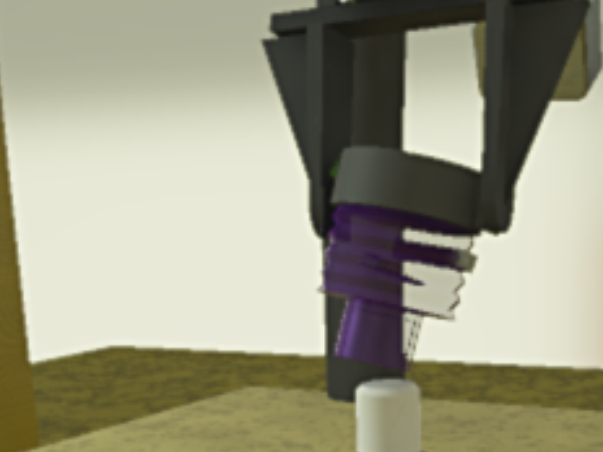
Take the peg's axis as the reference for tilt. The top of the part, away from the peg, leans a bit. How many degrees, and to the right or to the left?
14.9° to the right
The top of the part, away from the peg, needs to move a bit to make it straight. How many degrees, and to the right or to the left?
14.9° to the left
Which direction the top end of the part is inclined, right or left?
It is inclined to the right.
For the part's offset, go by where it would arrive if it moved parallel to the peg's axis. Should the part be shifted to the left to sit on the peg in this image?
No
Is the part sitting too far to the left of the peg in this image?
Yes
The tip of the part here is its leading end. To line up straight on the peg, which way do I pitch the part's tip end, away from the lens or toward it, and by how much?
Away from the lens, 8.7°
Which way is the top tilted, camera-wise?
Away from the camera.
